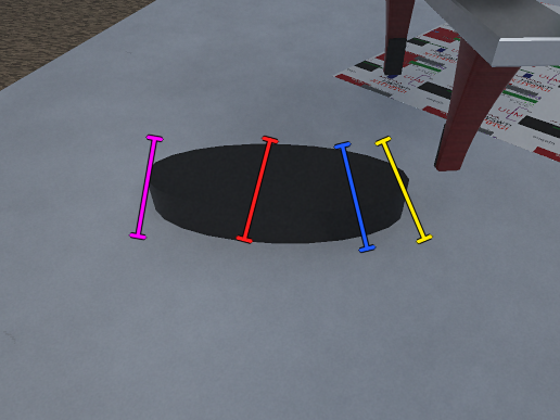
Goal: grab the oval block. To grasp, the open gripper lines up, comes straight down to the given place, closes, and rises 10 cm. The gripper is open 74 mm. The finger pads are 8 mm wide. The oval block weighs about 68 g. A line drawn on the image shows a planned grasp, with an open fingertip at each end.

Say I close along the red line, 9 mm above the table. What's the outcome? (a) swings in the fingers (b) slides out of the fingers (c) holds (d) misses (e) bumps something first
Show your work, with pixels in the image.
Open fingertips: (244, 239) and (270, 139)
Way in: clear.
The fingers overlap it by 8 mm from their tips.
Width at the pads: 49 mm
Once gripped, the pads press on it head-on.
Weight: about 68 g
Center of mass: (278, 190), 10 mm horizontally from the middle of where it's gripped
The pads can hold that.
Answer: c
